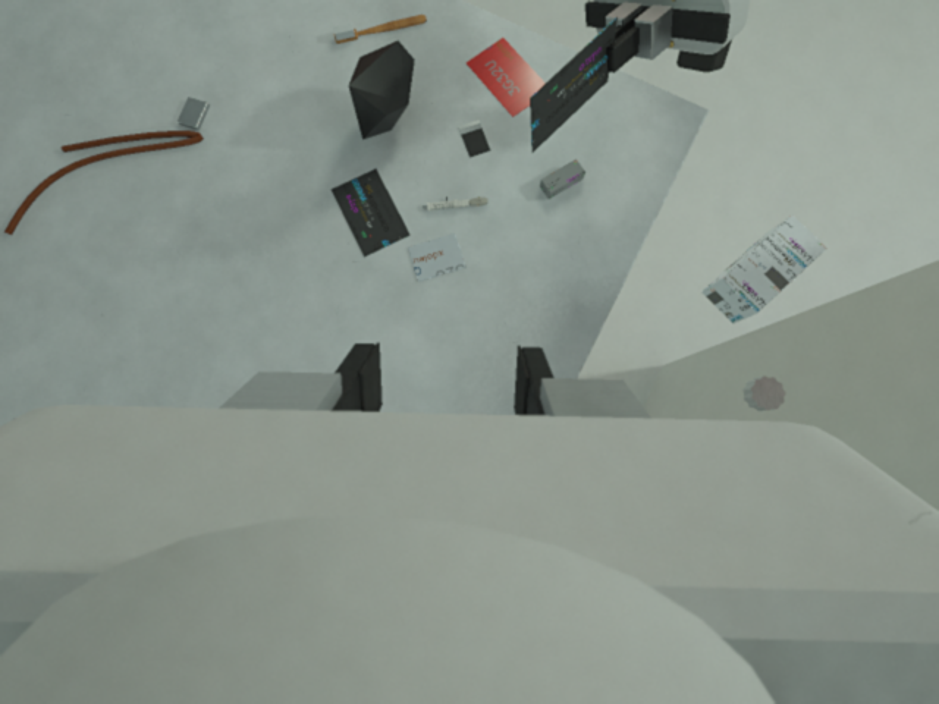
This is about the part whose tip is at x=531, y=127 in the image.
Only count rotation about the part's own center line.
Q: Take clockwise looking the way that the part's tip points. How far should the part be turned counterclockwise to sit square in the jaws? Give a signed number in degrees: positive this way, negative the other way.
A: -18
